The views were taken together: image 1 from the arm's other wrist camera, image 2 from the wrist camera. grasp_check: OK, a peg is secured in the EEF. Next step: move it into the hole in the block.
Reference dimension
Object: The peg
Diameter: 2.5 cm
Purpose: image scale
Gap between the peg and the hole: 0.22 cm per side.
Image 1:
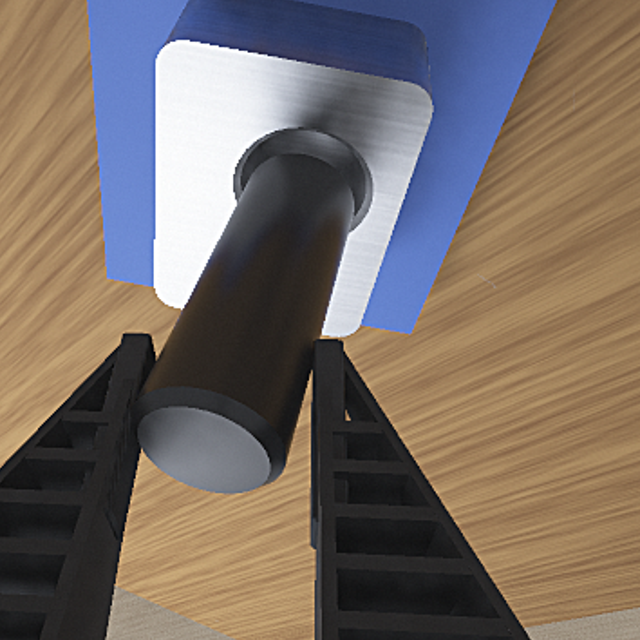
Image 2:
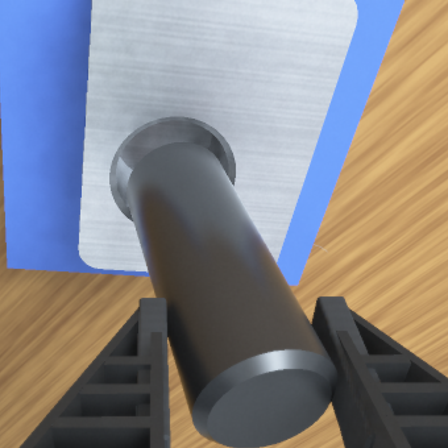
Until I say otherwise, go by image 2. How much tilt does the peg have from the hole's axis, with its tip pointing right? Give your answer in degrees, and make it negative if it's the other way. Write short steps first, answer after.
Tip at (173, 184)
50 mm back along its center line: (231, 320)
If it were straight, that would be at (201, 314)
The difference has a component of 28.3 px right
At about 5.37 px/mm, that's 28.3 / 5.37 = 5.3 mm
Its tail end leans asin(5.3 / 50) = 6° that way, so its tip points left
So: -6
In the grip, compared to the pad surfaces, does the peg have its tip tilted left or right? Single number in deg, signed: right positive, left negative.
-11
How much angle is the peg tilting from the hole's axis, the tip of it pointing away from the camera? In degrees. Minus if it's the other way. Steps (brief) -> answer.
If it were straight, the peg would be seen about 29° from end-on
It's seen about 34° from end-on
Its tail end leans 34 - 29 = 5° farther from the camera, so its tip points closer to the camera
So: -5
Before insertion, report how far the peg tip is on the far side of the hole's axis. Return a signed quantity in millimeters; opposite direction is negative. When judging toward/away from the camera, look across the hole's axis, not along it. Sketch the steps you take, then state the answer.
Image 2: tip at (173, 184), hole at (172, 178)
Image 1: tip at (301, 198), hole at (302, 191)
Let g be the gap along the axis, d the offset away from image 2's camera, and s the offset to the right in image 2
s ≈ 0.0 mm
In image 2 it looks 1.4 mm out along the axis: 0.47 g + 0.88 d = 1.4
In image 1 it looks 1.7 mm out along the axis: 0.58 g - 0.78 d + 0.24 s = 1.7
Solving: g = 3.0 mm, d = 0.0 mm
So: 0.0
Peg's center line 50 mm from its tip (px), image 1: (241, 353)
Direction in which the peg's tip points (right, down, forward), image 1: [0.24, -0.67, 0.71]
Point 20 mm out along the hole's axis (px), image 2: (181, 220)
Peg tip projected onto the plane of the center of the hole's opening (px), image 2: (172, 178)
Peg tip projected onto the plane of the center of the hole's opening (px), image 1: (302, 191)
